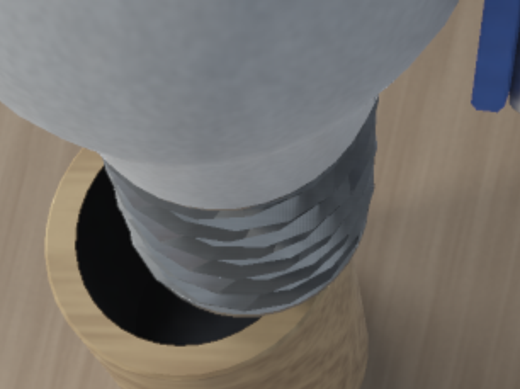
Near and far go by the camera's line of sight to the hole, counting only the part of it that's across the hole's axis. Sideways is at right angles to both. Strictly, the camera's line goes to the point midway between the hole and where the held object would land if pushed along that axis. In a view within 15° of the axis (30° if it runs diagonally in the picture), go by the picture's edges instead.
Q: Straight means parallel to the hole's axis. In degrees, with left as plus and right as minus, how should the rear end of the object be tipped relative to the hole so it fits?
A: +4°

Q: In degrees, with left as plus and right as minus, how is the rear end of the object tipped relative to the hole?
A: -4°

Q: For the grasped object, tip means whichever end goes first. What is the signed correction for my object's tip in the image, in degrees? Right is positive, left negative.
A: 4°

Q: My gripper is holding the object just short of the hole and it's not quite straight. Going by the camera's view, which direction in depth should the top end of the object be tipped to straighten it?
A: Away from the camera

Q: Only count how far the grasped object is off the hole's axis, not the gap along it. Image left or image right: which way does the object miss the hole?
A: Image right

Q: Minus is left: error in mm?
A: 7.0 mm

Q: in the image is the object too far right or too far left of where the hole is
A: too far right
